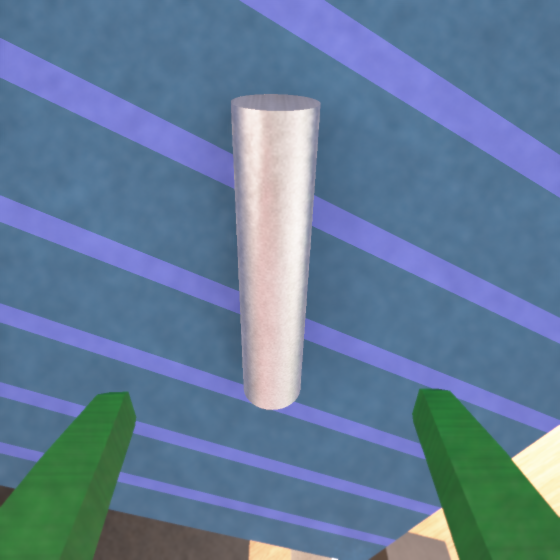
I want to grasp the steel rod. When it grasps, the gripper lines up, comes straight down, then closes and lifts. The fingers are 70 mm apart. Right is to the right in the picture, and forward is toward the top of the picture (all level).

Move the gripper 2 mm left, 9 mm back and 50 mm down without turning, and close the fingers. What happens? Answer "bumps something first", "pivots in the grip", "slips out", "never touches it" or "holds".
never touches it
